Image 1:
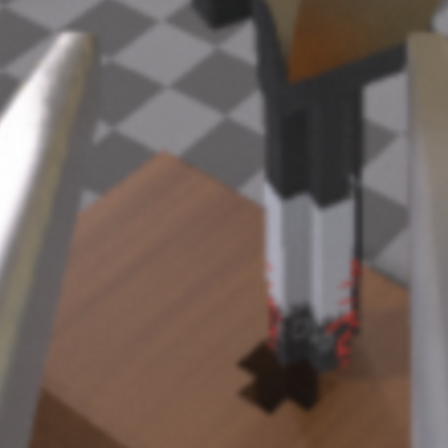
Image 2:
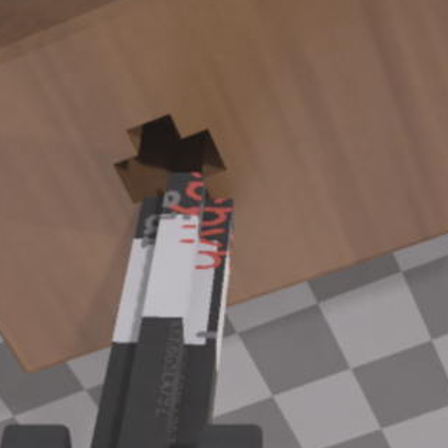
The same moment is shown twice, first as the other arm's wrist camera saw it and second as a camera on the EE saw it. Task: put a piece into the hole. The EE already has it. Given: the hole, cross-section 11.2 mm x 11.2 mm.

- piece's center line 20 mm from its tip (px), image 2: (171, 322)
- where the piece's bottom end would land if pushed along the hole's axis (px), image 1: (315, 347)
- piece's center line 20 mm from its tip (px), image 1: (314, 215)
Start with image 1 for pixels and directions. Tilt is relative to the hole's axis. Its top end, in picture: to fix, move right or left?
left
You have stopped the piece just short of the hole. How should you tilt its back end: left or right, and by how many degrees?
Left, 2°
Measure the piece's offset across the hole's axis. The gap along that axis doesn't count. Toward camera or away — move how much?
4 mm toward the camera.
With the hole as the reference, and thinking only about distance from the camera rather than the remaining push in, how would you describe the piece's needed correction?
Closer to the camera
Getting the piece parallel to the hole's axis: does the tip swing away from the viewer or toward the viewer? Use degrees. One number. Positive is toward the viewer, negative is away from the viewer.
2
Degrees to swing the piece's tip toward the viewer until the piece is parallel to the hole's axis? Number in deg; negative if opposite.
2
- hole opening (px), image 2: (169, 167)
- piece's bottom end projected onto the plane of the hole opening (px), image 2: (189, 206)
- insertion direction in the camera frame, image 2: [0.01, -0.69, 0.72]
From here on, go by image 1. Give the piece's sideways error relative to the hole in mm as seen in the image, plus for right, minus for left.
+3 mm
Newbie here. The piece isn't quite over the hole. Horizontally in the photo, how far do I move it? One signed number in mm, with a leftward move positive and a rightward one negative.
+3 mm
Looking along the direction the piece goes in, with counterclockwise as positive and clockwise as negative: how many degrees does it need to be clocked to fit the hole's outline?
22°
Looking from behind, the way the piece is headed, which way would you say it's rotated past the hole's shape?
Clockwise.
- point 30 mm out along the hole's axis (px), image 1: (274, 179)
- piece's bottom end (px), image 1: (315, 339)
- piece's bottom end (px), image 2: (188, 213)
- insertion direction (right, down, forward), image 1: [0.01, 0.82, 0.57]
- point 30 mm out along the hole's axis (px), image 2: (150, 331)
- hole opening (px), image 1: (286, 374)
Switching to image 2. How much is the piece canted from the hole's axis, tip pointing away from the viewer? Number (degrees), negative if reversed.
-1
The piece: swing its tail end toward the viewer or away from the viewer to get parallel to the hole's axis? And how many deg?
toward, 1°
